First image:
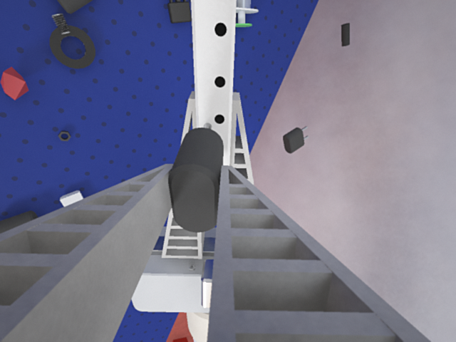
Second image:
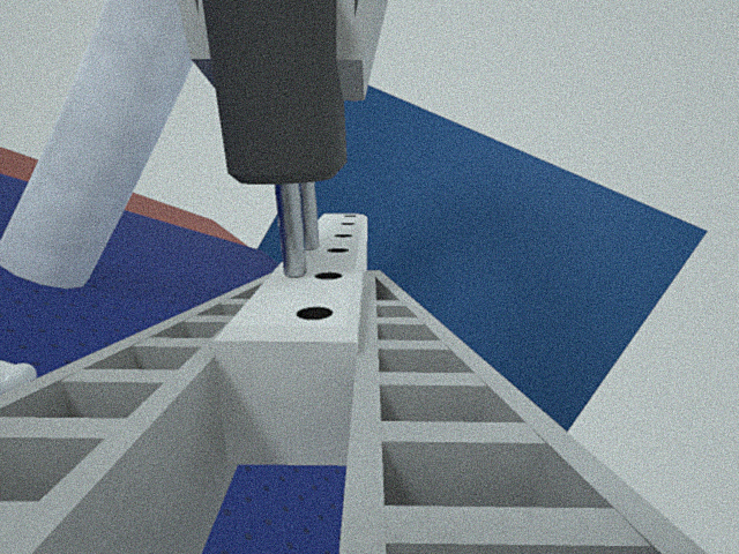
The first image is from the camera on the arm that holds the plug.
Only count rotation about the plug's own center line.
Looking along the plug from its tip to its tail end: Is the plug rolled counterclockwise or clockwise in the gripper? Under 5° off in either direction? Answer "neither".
neither

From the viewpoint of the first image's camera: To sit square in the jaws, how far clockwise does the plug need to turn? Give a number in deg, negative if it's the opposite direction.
0
